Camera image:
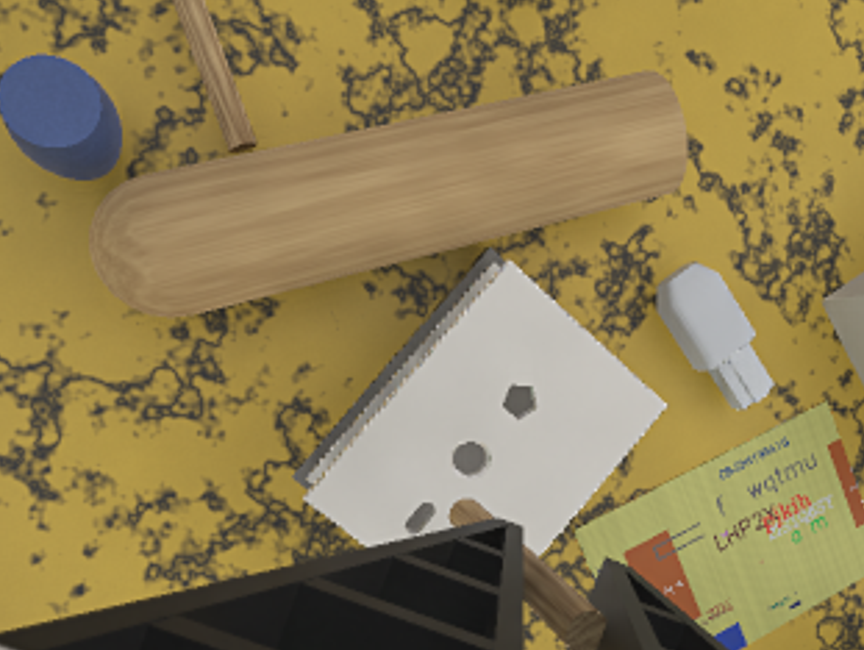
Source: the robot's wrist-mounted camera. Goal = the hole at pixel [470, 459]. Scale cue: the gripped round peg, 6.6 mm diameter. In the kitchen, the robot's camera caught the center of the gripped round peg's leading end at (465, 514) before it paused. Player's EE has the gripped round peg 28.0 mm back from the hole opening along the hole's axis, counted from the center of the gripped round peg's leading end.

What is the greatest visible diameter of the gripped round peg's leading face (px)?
34 px
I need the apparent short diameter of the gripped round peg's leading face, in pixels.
31 px
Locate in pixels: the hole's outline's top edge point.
(470, 442)
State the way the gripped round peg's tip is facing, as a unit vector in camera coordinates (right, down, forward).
[-0.40, -0.20, 0.90]
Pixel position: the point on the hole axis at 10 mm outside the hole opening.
(477, 468)
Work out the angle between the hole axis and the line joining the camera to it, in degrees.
13.3°
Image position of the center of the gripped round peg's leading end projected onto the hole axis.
(490, 486)
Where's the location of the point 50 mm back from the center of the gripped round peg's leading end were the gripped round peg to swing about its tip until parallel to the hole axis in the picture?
(512, 599)
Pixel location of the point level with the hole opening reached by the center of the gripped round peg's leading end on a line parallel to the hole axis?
(448, 484)
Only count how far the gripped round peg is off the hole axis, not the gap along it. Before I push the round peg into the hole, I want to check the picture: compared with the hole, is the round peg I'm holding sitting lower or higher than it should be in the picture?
lower
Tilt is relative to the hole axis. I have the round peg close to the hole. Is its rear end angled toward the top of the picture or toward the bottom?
Bottom
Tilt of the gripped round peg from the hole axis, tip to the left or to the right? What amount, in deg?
left, 9.6°
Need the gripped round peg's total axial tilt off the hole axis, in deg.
10.3°
